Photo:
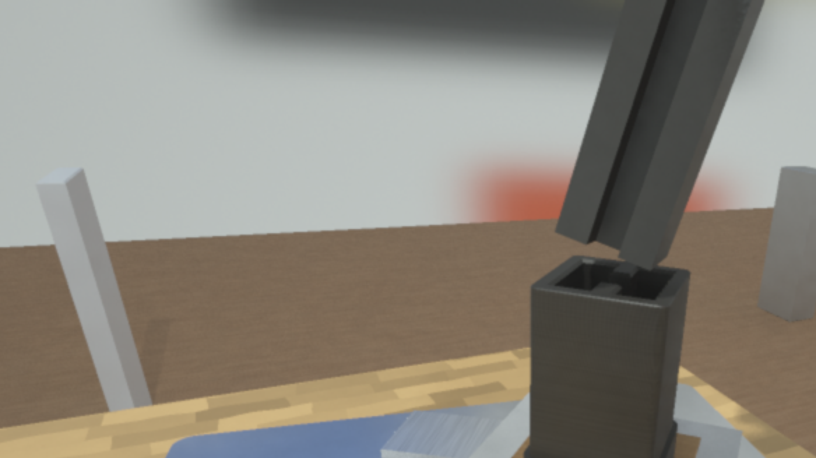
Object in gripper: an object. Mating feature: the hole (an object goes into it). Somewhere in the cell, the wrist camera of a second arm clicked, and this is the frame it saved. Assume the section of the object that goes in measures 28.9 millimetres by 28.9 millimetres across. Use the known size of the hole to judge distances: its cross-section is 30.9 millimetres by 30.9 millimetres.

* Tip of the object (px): (614,245)
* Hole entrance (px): (615,277)
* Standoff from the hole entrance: 11.1 mm
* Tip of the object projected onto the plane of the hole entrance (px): (612,281)
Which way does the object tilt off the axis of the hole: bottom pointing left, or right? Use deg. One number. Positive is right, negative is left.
-15
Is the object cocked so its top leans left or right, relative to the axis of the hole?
Right
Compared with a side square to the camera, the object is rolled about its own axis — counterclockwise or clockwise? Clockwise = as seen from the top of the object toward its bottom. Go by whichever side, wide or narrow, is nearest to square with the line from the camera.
Clockwise
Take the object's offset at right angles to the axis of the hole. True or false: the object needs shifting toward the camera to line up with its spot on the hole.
False
